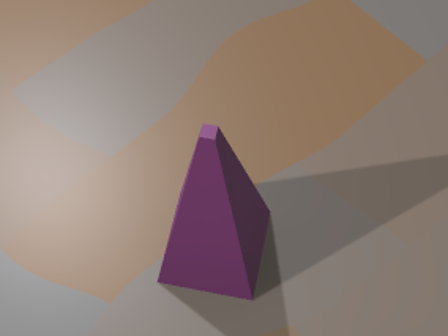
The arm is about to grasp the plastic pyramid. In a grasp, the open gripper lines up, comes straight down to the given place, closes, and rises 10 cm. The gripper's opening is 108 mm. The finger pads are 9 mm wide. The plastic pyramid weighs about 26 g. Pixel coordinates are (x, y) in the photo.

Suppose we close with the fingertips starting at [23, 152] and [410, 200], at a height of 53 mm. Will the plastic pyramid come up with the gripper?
Yes.
